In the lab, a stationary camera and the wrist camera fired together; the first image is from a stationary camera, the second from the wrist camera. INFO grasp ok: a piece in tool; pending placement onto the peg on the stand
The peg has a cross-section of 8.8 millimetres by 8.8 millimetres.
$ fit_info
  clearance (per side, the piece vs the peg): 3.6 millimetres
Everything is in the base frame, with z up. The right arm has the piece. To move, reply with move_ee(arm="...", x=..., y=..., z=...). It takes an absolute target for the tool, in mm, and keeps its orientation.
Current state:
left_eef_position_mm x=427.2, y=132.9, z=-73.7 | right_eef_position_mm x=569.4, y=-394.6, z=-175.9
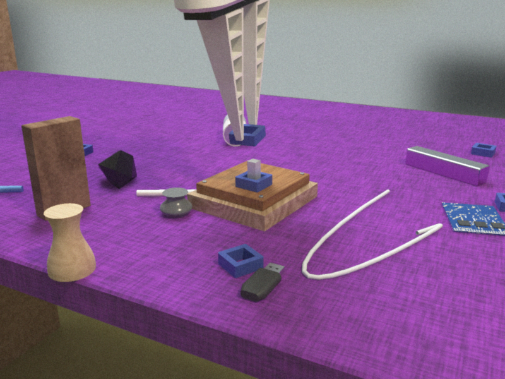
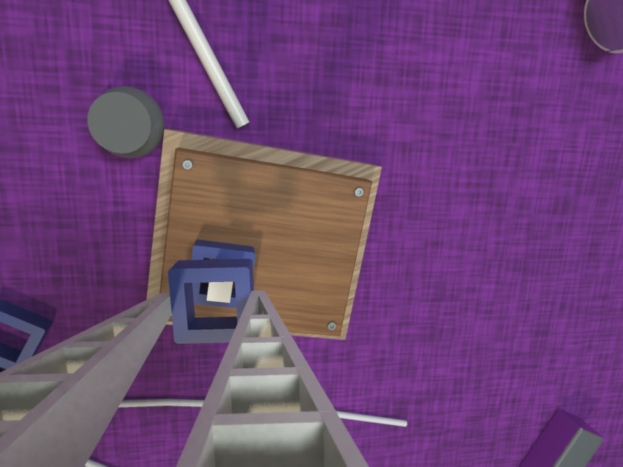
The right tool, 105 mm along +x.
move_ee(arm="right", x=674.4, y=-394.6, z=-175.9)
